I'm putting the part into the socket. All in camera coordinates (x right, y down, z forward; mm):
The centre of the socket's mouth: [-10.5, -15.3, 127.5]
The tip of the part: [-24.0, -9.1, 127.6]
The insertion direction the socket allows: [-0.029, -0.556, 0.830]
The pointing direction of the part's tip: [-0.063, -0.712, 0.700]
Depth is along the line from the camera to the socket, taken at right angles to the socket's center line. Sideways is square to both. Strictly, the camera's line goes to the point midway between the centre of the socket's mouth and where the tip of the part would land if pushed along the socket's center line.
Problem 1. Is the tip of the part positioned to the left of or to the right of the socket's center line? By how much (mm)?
Left, 12.0 mm

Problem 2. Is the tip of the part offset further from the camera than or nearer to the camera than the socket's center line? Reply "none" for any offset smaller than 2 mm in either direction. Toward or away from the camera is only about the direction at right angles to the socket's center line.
Further

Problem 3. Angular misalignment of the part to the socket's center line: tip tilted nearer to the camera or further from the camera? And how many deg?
Nearer, 11°

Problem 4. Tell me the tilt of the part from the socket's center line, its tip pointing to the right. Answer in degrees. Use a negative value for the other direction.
-5
